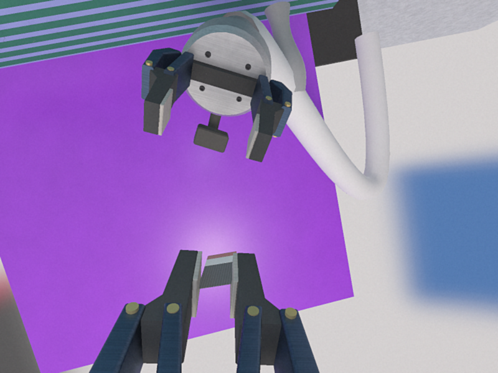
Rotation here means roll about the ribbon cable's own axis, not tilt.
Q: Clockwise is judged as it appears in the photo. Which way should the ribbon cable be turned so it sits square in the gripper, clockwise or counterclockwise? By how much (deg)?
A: clockwise, 18°
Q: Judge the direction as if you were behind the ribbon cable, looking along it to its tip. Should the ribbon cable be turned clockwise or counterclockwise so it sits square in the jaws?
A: clockwise
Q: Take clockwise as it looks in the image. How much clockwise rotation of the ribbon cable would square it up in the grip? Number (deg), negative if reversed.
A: 18
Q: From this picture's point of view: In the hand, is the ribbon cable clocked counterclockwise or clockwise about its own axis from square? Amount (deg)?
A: counterclockwise, 18°
